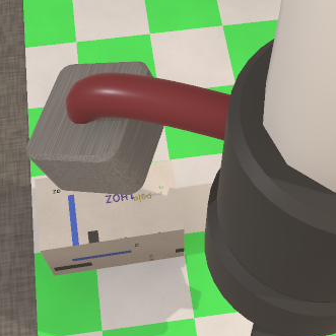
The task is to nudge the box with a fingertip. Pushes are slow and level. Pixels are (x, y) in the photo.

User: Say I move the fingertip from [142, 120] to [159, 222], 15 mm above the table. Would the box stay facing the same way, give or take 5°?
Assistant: No.
